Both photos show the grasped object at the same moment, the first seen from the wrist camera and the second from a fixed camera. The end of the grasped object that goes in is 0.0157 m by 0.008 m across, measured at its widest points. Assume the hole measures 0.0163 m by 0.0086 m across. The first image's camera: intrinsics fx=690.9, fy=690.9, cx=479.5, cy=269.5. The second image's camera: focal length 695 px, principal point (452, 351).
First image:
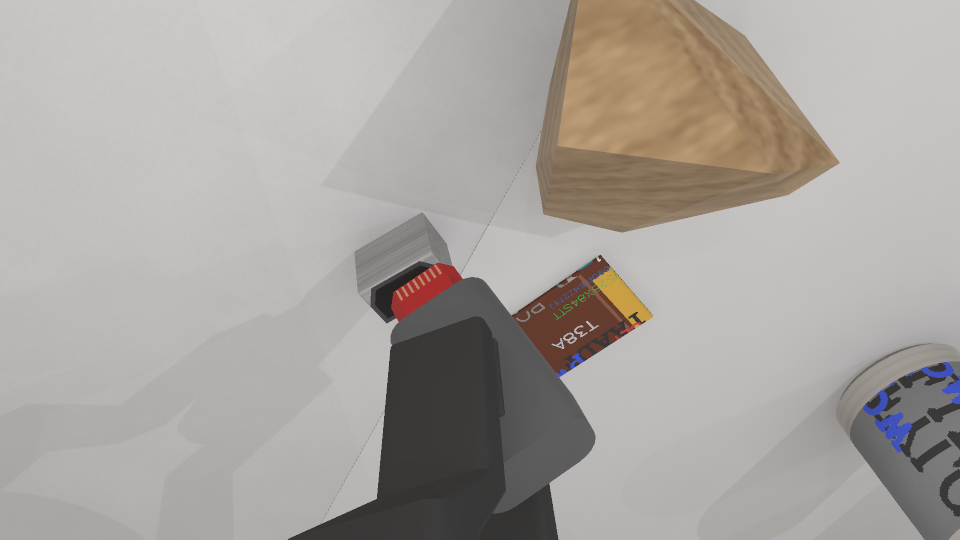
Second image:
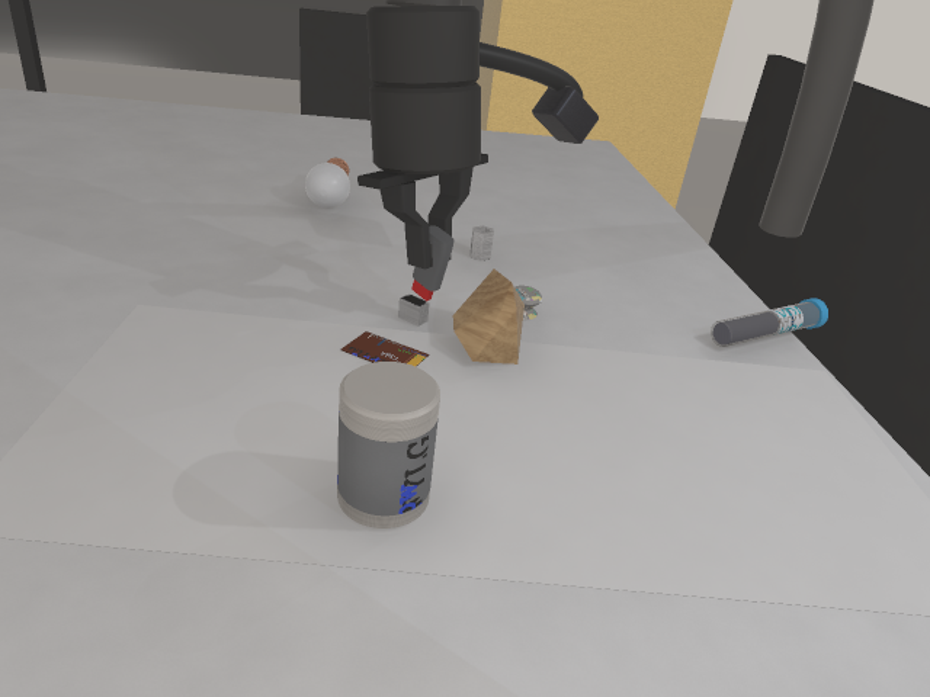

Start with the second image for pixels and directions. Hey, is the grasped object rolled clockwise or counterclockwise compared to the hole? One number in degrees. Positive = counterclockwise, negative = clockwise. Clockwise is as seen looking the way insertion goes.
-5
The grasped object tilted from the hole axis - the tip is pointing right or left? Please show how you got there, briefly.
Tip at (422, 293)
50 mm back along its center line: (439, 236)
If it were straight, that would be at (428, 228)
The difference has a component of 11.8 px right
At about 1.48 px/mm, that's 11.8 / 1.48 = 8.0 mm
Its back end leans asin(8.0 / 50) = 9° that way, so its tip points left
=> Left
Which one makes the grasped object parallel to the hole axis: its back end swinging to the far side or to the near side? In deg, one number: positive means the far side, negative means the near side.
10
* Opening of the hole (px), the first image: (408, 289)
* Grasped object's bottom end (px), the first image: (423, 288)
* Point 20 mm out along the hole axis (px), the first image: (419, 354)
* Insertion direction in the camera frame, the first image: [-0.19, -0.61, 0.77]
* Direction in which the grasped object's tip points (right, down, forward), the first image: [-0.40, -0.51, 0.76]
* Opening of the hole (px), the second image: (414, 300)
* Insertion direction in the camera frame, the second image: [-0.10, 0.85, 0.52]
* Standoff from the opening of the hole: 5.9 mm
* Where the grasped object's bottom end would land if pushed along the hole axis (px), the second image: (422, 301)
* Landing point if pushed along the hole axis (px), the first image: (420, 271)
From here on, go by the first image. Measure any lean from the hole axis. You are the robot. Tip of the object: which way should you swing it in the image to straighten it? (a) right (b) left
a
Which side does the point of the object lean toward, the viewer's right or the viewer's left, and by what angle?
The viewer's left, 13°
